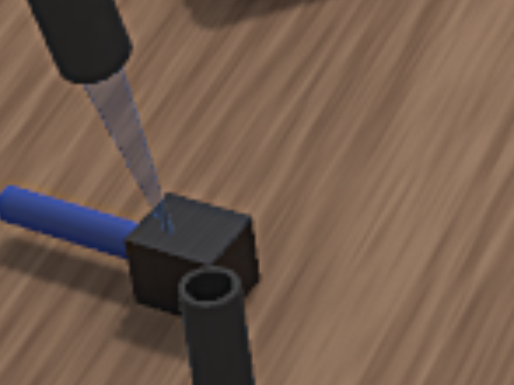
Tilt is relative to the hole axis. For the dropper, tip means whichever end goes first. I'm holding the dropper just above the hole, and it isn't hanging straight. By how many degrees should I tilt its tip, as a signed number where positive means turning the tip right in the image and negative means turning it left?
-9.9°
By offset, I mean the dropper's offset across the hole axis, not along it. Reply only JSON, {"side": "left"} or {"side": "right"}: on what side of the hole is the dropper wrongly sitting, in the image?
{"side": "left"}
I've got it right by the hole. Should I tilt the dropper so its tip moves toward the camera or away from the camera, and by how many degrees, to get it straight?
Tip toward the camera, 7.1°
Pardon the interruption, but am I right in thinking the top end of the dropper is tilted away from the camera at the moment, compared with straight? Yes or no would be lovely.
No
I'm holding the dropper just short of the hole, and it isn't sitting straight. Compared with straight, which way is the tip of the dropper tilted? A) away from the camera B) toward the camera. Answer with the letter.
A
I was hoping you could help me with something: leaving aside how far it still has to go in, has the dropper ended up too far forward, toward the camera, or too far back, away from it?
back
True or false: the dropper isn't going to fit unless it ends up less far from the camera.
True
